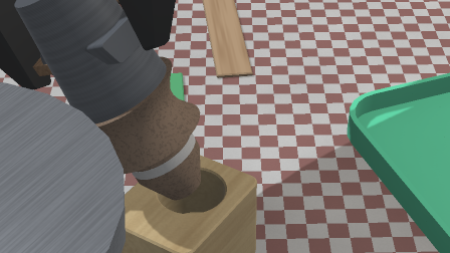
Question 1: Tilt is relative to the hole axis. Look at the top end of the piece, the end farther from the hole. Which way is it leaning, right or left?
Left
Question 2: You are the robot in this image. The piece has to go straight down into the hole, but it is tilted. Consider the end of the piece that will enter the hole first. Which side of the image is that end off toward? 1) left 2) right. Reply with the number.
2
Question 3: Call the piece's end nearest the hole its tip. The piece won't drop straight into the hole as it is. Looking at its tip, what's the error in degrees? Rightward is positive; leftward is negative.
+25.1°
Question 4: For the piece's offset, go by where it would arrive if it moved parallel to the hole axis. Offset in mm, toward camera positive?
5 mm
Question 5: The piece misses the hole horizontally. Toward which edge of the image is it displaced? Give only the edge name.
left
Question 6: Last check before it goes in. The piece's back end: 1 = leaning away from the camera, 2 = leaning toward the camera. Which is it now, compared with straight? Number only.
1
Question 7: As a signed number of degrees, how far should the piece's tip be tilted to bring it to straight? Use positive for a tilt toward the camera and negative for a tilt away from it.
-8.5°
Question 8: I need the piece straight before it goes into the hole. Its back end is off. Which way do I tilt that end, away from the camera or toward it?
Toward the camera.
